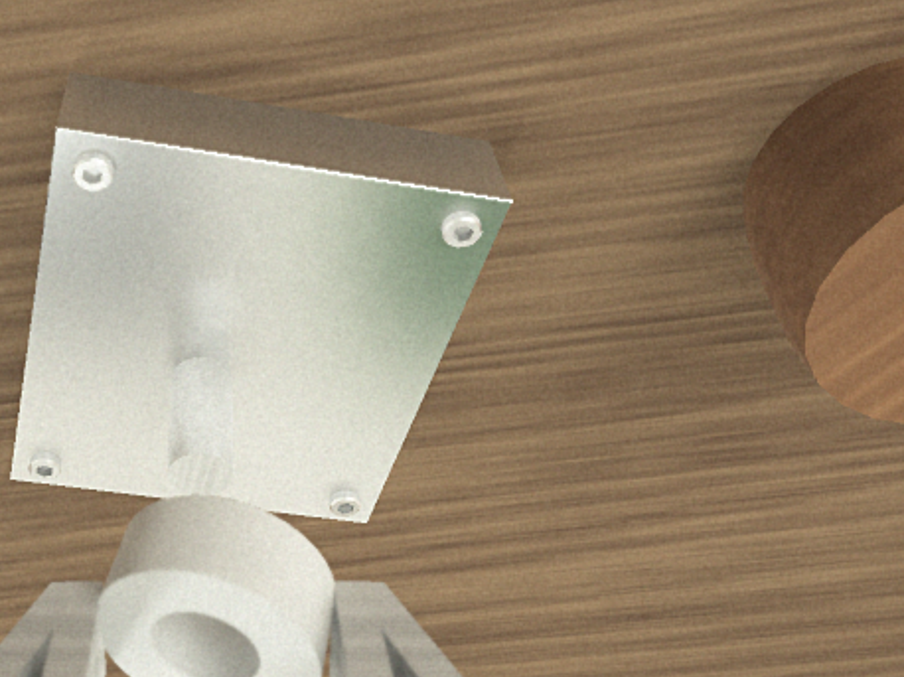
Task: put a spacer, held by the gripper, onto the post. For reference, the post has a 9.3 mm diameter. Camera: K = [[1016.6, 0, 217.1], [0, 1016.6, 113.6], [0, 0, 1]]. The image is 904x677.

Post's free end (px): (200, 475)
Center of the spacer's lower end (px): (227, 569)
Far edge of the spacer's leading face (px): (225, 634)
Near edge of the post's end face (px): (200, 453)
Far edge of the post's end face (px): (200, 496)
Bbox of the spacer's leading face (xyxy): [124, 492, 334, 639]
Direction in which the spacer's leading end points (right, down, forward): [0.25, -0.49, 0.83]
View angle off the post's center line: 52.9°
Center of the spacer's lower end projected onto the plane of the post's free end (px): (225, 303)

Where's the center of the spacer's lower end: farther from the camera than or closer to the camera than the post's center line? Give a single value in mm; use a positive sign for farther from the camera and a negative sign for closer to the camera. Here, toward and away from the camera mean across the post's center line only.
-32.6

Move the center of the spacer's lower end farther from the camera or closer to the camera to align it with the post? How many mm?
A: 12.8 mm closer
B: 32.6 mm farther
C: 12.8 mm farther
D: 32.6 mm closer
B

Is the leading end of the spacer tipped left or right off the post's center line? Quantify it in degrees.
Right, 14.7°

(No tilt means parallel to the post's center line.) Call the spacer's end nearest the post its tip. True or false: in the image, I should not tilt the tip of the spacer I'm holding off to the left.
False

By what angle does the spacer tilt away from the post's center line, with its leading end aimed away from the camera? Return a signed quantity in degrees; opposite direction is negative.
2.8

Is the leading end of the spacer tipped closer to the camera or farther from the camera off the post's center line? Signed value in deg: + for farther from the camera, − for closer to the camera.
2.8
